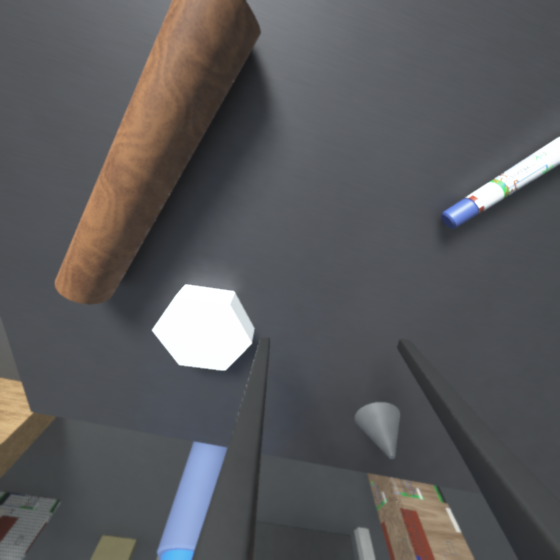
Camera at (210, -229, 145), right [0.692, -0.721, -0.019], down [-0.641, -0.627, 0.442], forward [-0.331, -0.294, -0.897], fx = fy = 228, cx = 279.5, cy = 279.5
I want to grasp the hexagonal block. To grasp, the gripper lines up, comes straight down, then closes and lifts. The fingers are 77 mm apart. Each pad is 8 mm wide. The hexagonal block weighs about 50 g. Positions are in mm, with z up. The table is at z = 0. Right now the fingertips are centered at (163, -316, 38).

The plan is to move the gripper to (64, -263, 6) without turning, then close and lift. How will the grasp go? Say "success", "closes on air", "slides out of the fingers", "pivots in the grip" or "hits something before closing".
hits something before closing

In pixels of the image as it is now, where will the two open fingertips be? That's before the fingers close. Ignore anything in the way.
(140, 345) and (235, 347)

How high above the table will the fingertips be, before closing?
6 mm

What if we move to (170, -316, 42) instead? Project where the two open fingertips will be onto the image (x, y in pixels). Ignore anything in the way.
(277, 340) and (411, 342)

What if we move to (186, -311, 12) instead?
(289, 292) and (406, 293)

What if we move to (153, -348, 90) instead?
(298, 470) and (469, 473)

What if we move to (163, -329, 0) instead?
(284, 317) and (385, 318)

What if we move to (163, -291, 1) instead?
(247, 287) and (355, 288)
